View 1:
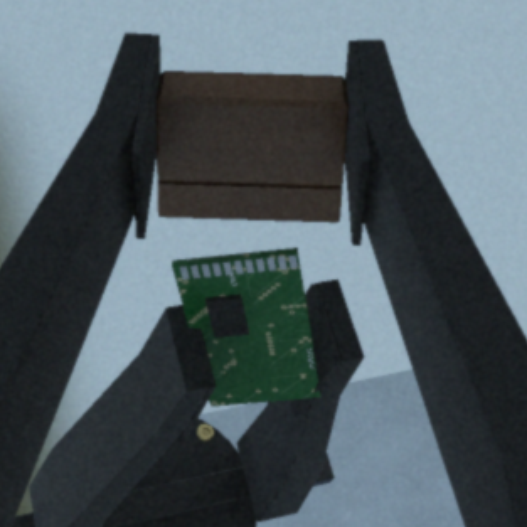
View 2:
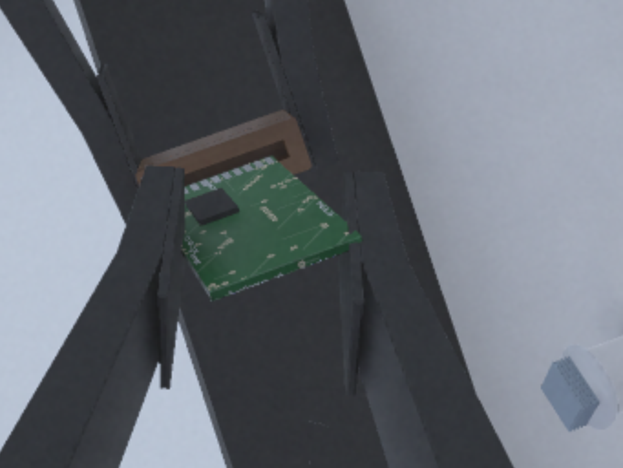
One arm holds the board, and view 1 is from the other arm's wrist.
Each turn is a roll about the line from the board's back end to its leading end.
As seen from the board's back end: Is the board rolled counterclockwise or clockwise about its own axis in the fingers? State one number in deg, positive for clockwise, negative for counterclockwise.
-17

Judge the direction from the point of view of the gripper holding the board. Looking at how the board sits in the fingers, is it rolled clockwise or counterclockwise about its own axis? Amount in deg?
17° counterclockwise

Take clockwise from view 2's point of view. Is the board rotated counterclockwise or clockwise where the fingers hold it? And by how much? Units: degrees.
17° counterclockwise

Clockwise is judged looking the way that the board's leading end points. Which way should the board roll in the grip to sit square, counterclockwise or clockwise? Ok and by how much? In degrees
17° clockwise
